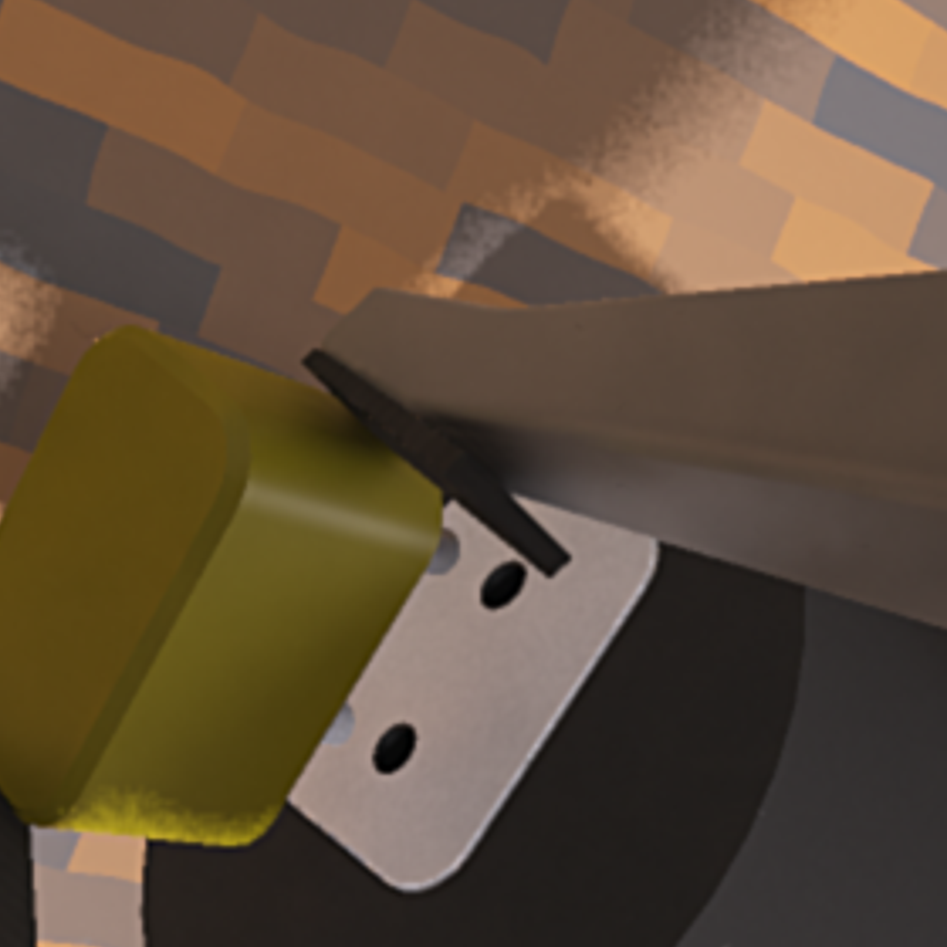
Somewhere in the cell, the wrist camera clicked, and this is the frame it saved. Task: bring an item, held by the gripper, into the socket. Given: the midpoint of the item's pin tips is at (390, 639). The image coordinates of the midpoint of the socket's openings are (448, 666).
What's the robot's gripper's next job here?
Swing the item's back end 15 deg up in the image and 17 deg away from the camera, pivoting on its tip. Twist it 13 deg counterclockwise, as seen from its back end. Shift the item 1.1 mm up in the image and 3.9 mm away from the camera. Then guide it straight in.

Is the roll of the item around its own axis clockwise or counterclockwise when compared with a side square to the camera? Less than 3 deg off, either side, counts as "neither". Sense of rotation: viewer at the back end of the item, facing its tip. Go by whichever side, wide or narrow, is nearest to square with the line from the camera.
clockwise
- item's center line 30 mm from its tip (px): (142, 585)
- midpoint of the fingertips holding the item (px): (158, 573)
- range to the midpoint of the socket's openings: 14.3 cm
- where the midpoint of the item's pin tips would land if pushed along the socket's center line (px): (463, 690)
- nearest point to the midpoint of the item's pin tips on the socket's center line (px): (377, 616)
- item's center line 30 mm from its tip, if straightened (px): (144, 464)
